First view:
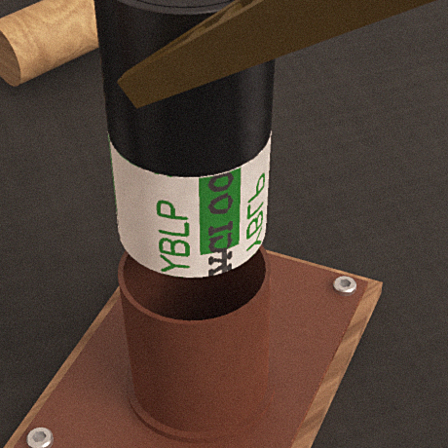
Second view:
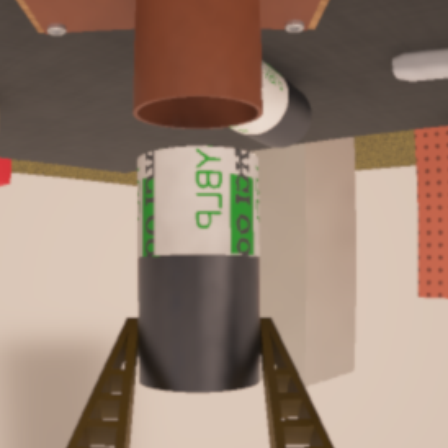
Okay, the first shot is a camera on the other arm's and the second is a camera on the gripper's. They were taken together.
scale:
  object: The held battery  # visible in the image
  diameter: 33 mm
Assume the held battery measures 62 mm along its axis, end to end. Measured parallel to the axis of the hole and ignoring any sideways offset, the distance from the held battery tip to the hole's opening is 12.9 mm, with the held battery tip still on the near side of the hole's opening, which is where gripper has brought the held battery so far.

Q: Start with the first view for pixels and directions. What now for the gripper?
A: It's lined up and straight, so push it straight in.
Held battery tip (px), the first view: [192, 226]
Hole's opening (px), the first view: [194, 268]
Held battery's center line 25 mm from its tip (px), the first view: [189, 133]
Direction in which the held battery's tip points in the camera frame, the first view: [-0.01, 0.63, 0.78]
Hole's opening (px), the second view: [198, 114]
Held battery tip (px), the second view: [197, 159]
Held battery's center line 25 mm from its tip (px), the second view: [198, 249]
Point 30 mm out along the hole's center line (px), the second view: [198, 220]
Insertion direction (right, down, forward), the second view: [0.00, -1.00, -0.05]
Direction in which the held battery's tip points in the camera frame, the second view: [-0.01, -1.00, -0.02]
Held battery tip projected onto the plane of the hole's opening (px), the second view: [197, 114]
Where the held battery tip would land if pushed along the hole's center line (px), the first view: [194, 268]
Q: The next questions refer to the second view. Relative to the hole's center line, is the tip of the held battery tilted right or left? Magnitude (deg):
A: 0°
